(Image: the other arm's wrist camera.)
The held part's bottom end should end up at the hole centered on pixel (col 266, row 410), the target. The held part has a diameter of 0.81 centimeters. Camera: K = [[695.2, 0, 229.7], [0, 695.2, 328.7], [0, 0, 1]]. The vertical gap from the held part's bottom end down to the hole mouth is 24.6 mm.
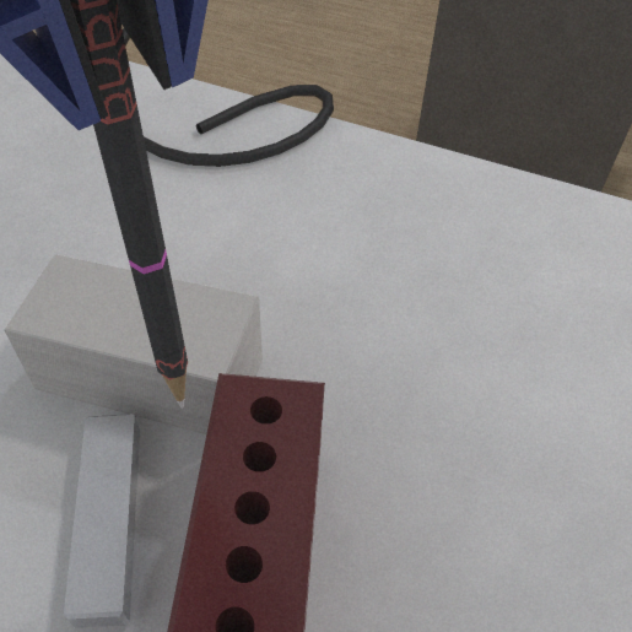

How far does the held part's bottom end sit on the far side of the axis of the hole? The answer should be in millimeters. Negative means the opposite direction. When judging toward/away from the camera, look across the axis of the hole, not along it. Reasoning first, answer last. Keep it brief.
Lower end at (182, 407), hole at (266, 410)
Gap along the axis ≈ 24.6 mm
Pushed straight in, it lands at (192, 450)
Its miss has a component of 29.7 px toward the camera
Scale that way ≈ 2.83 px/mm
Offset = 29.7 / 2.83 = 10.5 mm
Answer: -10.5
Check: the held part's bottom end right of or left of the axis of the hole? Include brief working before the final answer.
Lower end at (182, 407), hole at (266, 410)
Gap along the axis ≈ 24.6 mm
Pushed straight in, it lands at (192, 450)
Its miss has a component of 78.8 px left
Scale that way ≈ 3.25 px/mm
Offset = 78.8 / 3.25 = 24.2 mm
Answer: left
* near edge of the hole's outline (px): (268, 424)
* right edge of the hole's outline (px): (282, 408)
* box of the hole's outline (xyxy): [250, 396, 282, 424]
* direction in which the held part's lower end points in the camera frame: [0.07, 0.62, 0.78]
